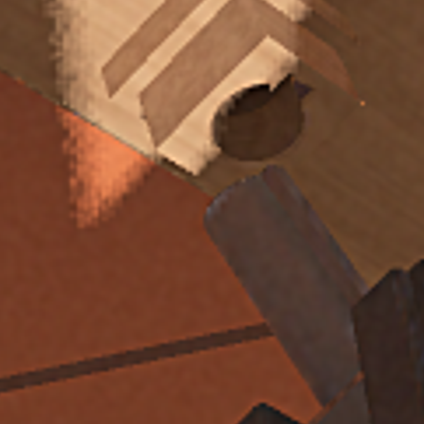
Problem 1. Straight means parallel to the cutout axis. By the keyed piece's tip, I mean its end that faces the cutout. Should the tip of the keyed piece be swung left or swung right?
It should be swung right.
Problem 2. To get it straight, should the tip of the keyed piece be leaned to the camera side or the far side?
Lean it 18.4° to the far side.
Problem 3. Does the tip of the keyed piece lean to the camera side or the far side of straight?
It leans to the camera side, by 18.4°.
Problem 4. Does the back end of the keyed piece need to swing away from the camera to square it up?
No
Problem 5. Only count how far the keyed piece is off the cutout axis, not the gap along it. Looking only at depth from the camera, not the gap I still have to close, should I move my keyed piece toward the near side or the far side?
Toward the near side.
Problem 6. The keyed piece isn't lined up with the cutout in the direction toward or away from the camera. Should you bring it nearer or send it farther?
Nearer
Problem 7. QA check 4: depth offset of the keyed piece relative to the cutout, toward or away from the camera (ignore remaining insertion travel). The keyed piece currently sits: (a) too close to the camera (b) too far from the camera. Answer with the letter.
b
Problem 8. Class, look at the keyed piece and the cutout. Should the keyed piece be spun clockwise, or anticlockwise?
clockwise
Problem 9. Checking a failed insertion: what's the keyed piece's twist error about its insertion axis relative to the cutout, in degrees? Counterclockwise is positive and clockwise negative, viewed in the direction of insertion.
4.7°
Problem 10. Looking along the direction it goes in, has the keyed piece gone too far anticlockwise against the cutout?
Yes
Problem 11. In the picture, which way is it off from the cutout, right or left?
left
